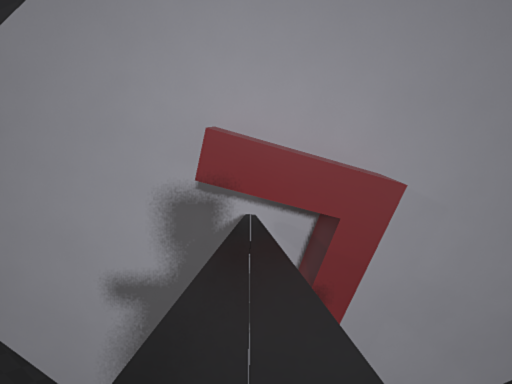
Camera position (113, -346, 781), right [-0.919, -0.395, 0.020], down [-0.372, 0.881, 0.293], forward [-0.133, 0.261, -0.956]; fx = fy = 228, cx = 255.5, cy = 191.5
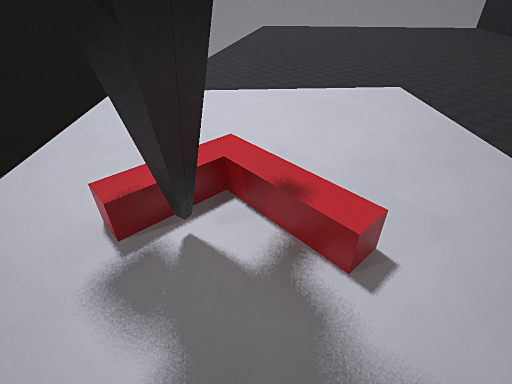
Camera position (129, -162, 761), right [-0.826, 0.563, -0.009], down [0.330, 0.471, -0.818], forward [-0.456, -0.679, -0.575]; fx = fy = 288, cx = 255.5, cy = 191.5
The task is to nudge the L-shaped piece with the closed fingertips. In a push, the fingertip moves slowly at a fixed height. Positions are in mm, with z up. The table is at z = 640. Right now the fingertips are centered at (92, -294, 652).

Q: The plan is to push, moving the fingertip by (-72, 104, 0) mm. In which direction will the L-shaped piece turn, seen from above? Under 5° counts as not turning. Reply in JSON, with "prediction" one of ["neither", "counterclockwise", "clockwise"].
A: {"prediction": "neither"}

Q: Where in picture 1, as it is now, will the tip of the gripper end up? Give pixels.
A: (283, 366)

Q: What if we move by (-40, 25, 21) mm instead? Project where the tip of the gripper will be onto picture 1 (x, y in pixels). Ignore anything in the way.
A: (297, 295)

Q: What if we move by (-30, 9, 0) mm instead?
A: (288, 247)

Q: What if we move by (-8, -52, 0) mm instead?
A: (300, 145)

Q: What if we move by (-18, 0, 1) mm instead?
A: (277, 230)
